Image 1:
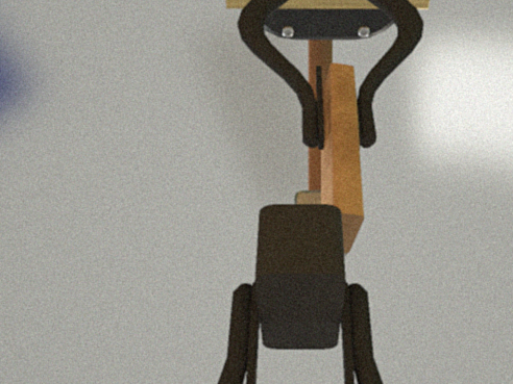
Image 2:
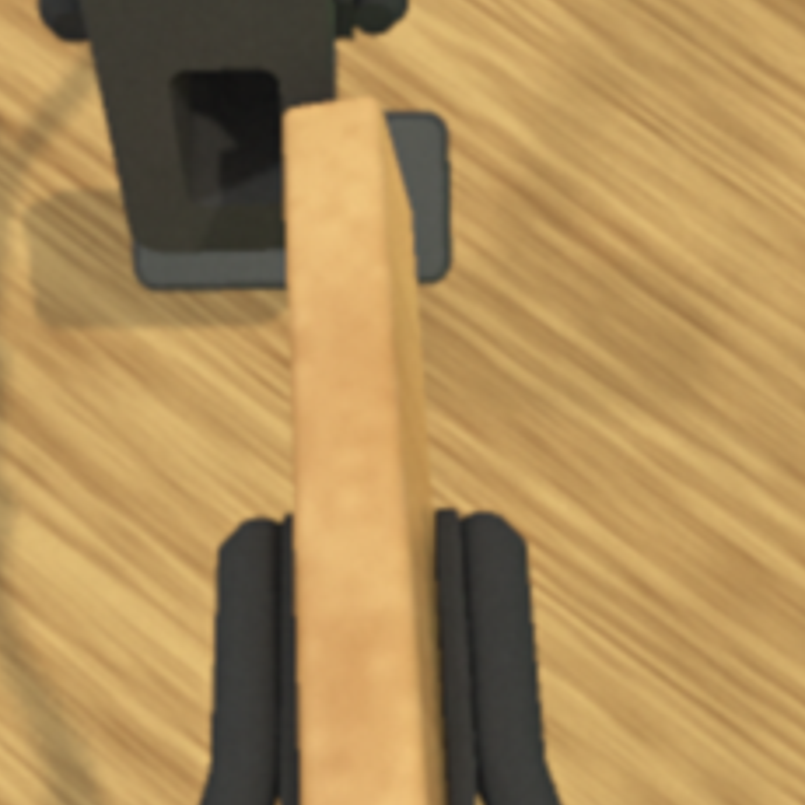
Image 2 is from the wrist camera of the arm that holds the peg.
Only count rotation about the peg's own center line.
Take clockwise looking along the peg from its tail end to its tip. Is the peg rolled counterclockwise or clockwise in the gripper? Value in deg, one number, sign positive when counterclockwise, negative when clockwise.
10
